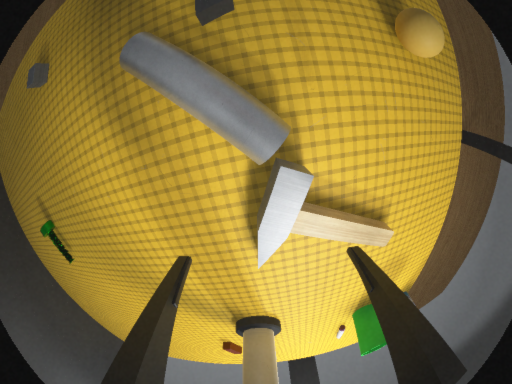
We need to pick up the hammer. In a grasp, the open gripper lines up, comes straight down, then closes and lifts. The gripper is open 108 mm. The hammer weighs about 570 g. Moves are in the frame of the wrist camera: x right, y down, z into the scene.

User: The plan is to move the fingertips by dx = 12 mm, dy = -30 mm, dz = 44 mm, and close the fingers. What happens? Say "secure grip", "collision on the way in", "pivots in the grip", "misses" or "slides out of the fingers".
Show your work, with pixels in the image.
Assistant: Open fingertips: [220, 208] and [337, 203]
Their height above the table: 18 mm
Way in: clear.
The fingers overlap it by 10 mm from their tips.
Width at the pads: 30 mm
Once gripped, the pads press on it about 15° from head-on.
Weight: about 570 g
Center of mass: [284, 212], 10 mm horizontally from the middle of where it's gripped
The pads can hold that.
Answer: secure grip

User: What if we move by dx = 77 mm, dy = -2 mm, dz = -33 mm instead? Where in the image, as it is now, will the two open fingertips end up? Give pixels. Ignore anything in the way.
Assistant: [324, 278] and [442, 242]

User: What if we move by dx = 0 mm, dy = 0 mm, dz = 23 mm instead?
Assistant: [201, 248] and [334, 241]
